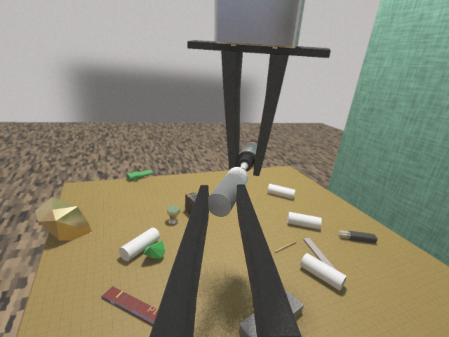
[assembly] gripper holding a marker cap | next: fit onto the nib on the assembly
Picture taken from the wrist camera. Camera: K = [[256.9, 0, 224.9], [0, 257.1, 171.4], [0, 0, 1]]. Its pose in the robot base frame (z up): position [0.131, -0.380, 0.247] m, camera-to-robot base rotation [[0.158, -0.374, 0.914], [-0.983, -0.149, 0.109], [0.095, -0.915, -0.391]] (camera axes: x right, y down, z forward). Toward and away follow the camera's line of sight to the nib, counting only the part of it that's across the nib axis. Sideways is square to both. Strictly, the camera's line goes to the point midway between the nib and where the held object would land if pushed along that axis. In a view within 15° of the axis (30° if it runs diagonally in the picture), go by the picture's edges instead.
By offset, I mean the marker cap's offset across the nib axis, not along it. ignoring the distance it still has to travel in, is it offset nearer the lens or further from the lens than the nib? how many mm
nearer the lens, 3.0 mm
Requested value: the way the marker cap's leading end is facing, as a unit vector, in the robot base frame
[0.99, -0.16, 0.04]
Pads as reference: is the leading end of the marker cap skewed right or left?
Right
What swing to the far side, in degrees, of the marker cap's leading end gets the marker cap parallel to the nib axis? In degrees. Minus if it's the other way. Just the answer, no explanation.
-2
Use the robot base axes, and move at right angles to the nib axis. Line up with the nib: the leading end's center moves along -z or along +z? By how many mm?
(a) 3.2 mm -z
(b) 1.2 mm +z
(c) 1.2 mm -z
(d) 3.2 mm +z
a
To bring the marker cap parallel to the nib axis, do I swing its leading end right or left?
Left
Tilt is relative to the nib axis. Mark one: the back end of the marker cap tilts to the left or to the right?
left
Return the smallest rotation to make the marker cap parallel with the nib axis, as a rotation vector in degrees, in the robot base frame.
[-1, -3, 3]
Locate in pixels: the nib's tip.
[242, 169]
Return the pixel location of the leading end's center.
[238, 176]
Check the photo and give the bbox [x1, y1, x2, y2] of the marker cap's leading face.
[228, 166, 248, 186]
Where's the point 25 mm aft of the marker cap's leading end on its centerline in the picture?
[230, 188]
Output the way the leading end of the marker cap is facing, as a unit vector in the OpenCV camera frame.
[0.31, -0.38, 0.87]
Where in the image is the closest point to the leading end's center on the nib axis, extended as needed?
[237, 179]
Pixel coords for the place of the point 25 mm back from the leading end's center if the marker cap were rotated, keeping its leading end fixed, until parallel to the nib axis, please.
[231, 190]
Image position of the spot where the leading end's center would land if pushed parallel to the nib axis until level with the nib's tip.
[242, 166]
